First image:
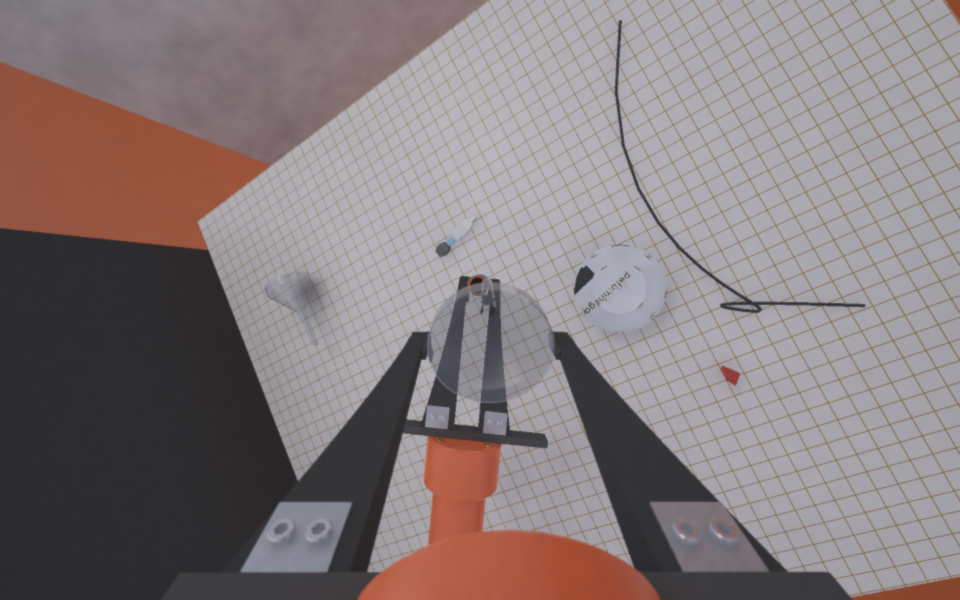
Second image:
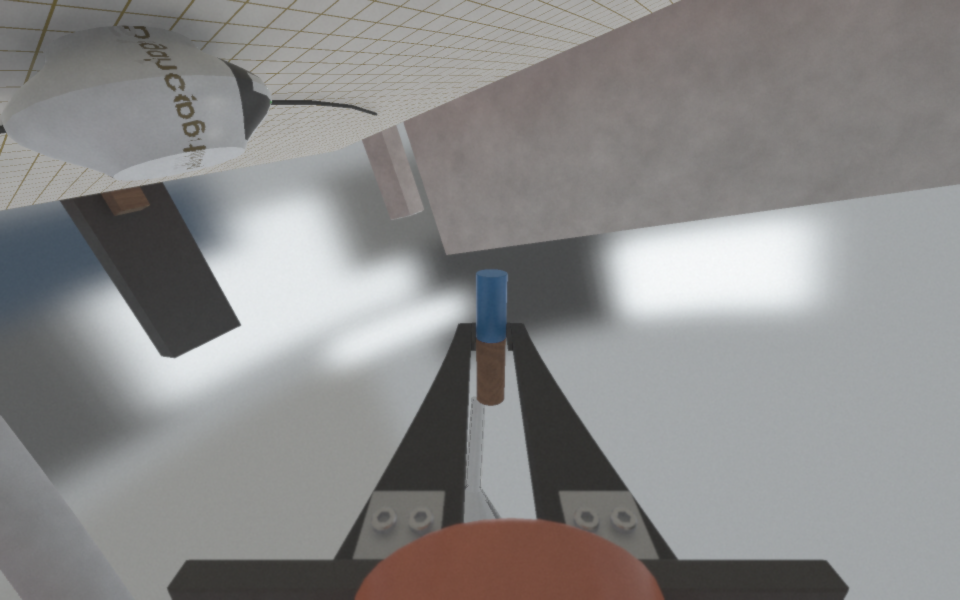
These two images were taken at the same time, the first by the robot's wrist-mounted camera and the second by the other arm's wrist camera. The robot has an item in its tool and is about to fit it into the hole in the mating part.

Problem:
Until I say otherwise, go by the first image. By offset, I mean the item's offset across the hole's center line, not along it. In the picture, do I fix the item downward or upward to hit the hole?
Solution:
Fix it downward in the picture.

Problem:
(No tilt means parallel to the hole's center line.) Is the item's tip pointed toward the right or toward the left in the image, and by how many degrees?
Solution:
Toward the left, 2°

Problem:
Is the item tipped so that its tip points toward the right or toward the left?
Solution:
Its tip points toward the left.

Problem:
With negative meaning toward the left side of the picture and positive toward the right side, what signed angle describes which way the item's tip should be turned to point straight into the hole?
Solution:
+2°

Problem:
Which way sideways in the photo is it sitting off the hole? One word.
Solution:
right

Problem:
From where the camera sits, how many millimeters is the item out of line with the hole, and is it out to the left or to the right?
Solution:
6.2 mm, to the right

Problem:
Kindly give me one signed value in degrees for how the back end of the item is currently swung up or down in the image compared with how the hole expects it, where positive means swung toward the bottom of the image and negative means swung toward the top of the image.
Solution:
+17°

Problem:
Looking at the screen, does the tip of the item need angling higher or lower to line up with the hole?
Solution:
Lower

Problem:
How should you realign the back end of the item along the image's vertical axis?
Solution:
Tilt it up
